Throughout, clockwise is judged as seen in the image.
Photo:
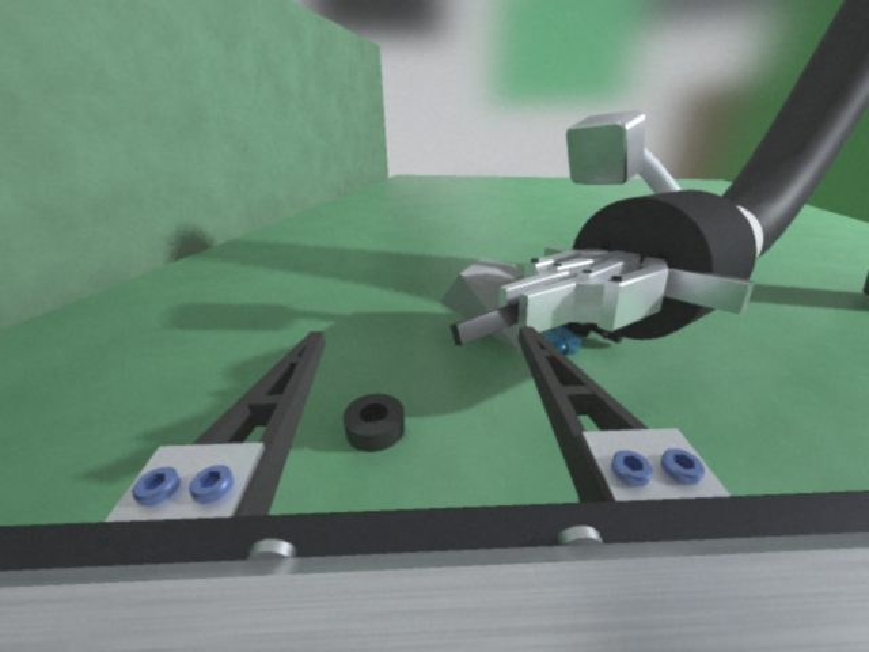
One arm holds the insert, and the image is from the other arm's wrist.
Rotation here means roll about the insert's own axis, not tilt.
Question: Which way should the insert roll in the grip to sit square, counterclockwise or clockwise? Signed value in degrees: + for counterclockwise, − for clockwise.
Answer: -22
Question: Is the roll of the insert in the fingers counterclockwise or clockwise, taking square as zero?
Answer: counterclockwise
